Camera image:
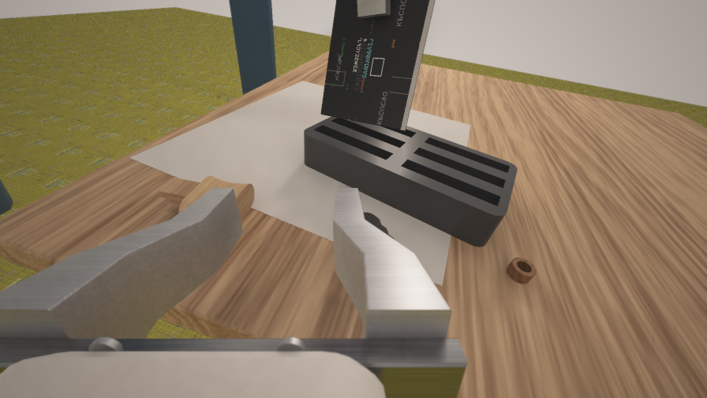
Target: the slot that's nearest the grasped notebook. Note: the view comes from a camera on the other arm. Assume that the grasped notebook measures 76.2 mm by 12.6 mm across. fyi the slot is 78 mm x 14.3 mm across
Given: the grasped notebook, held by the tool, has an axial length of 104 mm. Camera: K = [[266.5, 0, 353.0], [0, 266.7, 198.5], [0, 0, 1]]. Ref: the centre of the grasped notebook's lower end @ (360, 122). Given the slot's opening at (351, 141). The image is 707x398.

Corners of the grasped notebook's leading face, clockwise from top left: (321, 114), (328, 115), (405, 130), (400, 129)
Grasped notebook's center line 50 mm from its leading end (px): (372, 57)
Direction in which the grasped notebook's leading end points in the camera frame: [-0.18, 0.94, 0.28]
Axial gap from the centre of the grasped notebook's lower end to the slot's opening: 21.3 mm
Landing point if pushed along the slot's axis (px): (357, 144)

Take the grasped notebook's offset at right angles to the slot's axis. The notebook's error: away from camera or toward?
Toward the camera.

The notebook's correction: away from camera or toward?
Away from the camera.

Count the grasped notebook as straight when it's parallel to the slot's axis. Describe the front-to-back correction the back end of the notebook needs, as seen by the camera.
Leaning toward the camera

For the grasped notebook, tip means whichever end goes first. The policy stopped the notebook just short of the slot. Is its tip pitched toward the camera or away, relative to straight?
Its tip is pitched toward the camera.

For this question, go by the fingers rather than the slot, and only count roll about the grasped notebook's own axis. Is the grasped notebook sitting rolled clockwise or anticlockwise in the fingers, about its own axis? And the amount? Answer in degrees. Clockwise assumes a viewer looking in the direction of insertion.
0°

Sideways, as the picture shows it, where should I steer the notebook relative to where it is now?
Further left

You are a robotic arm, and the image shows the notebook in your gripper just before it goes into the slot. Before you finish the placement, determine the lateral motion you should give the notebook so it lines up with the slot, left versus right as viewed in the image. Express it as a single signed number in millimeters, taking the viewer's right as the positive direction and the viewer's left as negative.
-5.6 mm

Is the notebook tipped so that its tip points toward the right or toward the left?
Its tip points toward the left.

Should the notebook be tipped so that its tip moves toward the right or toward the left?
Its tip should move toward the right.
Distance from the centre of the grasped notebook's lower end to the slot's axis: 7.2 mm
